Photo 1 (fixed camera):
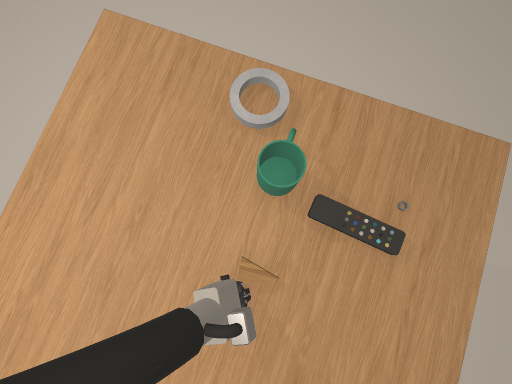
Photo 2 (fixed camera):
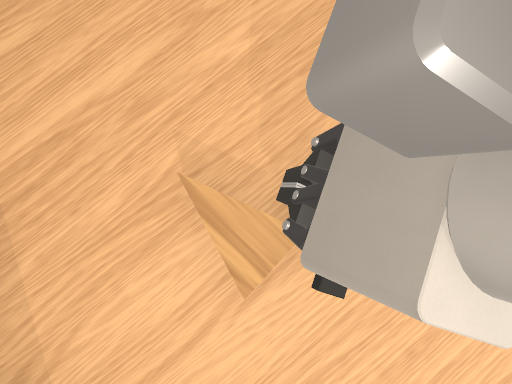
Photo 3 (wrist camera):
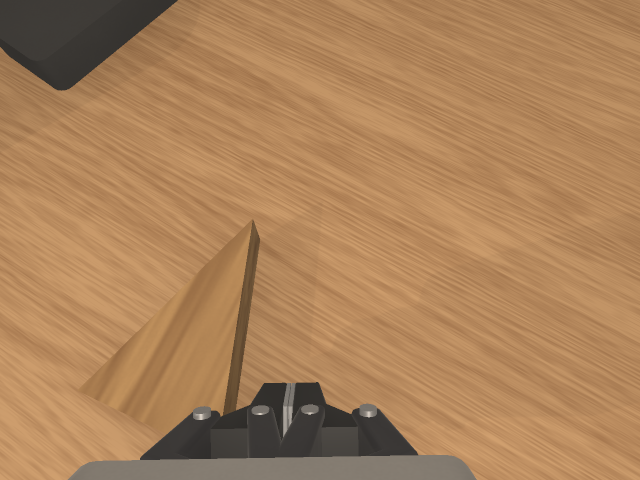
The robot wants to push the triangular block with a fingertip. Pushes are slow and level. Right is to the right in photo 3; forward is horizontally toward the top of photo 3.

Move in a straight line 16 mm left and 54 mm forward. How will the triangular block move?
It slides, and turns counterclockwise by about 10° (seen from above).
